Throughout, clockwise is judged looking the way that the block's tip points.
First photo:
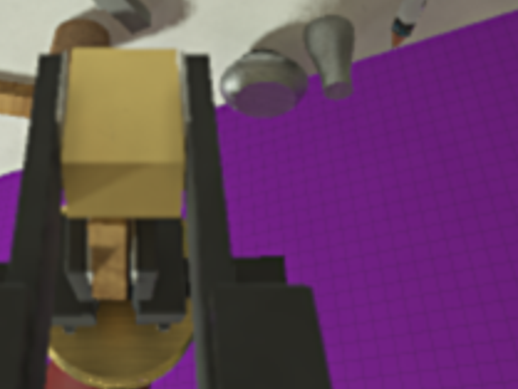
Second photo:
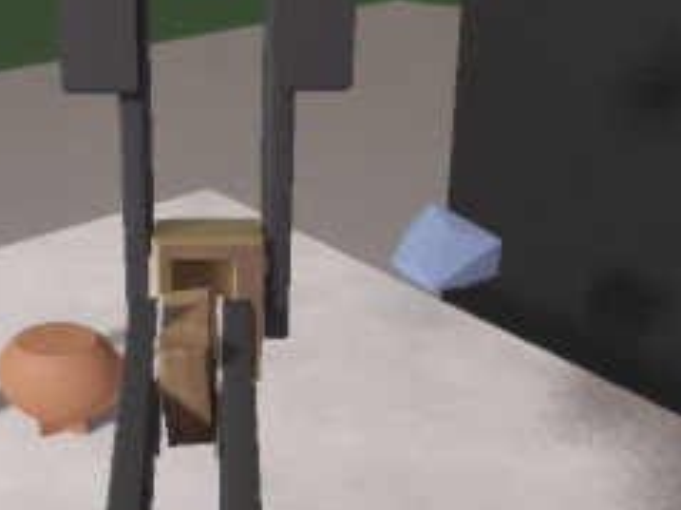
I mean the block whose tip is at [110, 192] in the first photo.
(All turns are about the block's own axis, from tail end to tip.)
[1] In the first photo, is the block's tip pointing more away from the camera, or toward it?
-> toward

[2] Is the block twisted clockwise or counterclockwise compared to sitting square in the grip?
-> counterclockwise
